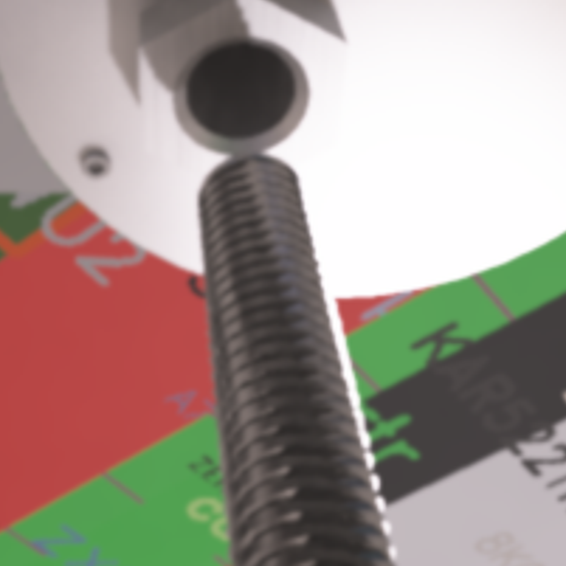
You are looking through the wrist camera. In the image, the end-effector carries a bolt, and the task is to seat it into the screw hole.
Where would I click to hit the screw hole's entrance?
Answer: (241, 99)

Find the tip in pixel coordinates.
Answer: (250, 195)

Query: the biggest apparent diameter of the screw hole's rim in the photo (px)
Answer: 112 px

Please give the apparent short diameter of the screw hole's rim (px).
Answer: 96 px

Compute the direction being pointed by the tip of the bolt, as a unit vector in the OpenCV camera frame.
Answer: [-0.01, -0.59, 0.81]

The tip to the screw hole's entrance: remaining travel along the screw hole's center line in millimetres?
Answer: 15.1 mm

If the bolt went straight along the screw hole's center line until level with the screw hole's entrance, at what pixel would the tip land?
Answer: (242, 139)

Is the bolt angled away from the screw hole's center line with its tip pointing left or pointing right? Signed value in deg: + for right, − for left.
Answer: -1

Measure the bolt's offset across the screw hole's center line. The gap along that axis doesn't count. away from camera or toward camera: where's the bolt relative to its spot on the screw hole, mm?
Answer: away from camera, 7.2 mm

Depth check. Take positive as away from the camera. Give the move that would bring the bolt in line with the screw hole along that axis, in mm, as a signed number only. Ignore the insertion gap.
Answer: -7.2

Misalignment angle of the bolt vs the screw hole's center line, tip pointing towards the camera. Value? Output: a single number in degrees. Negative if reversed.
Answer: 0

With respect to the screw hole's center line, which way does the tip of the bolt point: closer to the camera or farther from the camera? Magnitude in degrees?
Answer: 0°
